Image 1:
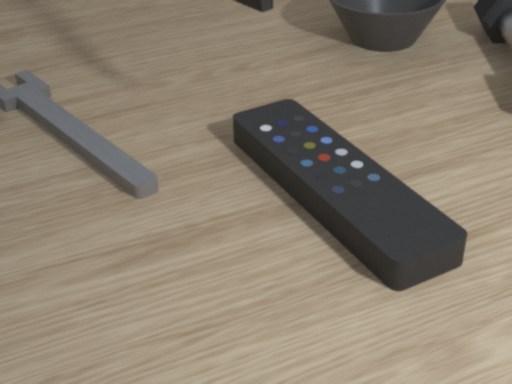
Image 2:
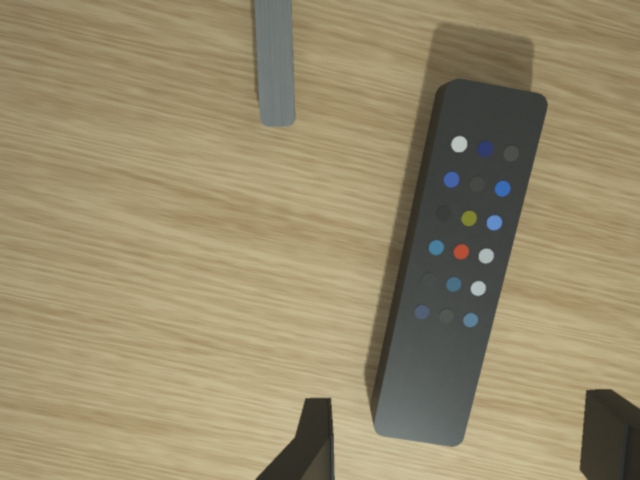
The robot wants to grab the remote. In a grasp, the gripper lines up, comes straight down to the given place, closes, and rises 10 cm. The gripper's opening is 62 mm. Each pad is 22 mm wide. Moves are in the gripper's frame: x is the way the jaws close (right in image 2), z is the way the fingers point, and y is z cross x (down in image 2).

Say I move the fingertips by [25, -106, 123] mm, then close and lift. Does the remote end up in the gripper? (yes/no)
no

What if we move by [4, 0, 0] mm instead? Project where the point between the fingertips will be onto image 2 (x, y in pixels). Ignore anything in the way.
[471, 433]

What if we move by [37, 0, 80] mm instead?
[492, 317]

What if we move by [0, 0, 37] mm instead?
[424, 368]

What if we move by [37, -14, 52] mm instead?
[522, 308]

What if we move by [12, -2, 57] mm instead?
[444, 337]

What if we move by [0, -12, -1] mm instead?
[459, 391]
